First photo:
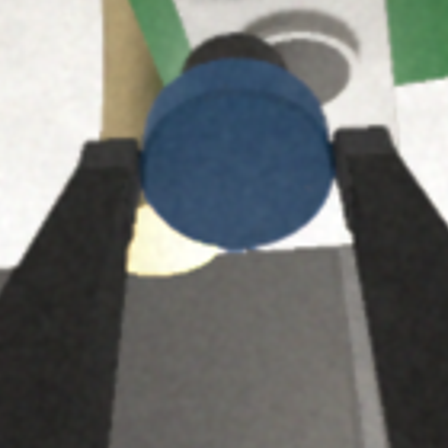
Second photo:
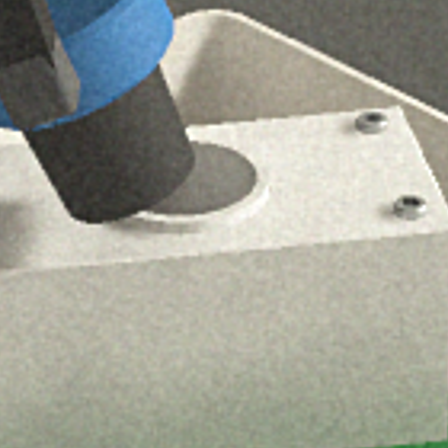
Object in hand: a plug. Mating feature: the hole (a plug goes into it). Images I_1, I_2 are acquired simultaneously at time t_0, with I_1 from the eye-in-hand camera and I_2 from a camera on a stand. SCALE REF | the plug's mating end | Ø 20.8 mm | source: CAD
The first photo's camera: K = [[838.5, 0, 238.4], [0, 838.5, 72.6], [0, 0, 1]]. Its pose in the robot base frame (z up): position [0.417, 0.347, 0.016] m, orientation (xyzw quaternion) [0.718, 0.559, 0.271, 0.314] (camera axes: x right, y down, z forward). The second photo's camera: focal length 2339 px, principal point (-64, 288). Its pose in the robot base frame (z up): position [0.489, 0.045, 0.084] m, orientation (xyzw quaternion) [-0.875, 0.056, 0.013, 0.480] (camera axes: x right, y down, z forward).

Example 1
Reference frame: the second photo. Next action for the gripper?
Swing the plug's tail end 21° right, pivoting on its leading end. Move the plug 7 mm right and 11 mm away from the camera. Then slide it straight in.
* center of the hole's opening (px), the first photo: (294, 77)
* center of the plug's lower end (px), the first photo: (234, 81)
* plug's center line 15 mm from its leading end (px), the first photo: (236, 126)
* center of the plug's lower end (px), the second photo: (130, 181)
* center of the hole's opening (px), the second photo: (182, 177)
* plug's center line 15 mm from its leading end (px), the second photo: (87, 92)
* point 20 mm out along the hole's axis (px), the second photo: (179, 53)
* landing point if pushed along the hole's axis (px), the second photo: (131, 218)
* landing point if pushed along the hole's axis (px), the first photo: (233, 56)
